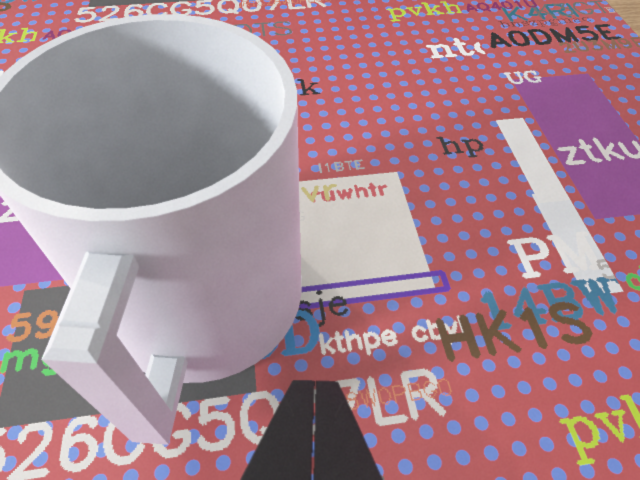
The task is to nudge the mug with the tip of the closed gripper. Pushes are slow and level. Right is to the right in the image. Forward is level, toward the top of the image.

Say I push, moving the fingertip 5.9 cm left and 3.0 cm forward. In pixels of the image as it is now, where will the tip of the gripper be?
[119, 291]

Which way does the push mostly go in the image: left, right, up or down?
left

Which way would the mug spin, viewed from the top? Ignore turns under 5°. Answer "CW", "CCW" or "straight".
CW

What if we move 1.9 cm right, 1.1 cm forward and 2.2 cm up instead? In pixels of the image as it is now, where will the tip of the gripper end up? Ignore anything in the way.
[394, 316]

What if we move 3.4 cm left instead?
[188, 387]

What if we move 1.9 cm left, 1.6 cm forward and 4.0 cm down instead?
[260, 382]

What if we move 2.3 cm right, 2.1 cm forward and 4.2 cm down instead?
[376, 371]
